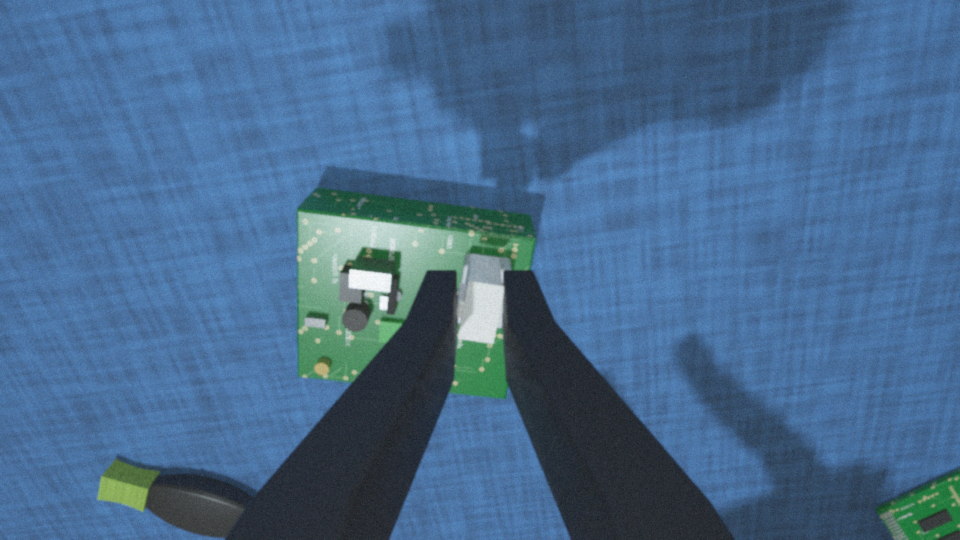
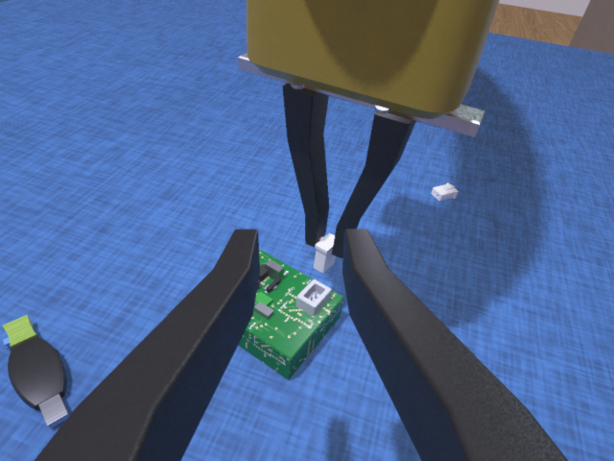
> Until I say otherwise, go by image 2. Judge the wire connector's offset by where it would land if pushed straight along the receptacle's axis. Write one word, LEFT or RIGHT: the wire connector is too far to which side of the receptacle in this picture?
RIGHT
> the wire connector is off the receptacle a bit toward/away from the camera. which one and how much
away, 11 mm
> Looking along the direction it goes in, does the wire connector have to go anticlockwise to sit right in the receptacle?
Yes
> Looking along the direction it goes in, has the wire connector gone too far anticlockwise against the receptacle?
No
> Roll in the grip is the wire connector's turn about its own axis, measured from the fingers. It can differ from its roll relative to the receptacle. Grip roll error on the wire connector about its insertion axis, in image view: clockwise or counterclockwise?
clockwise
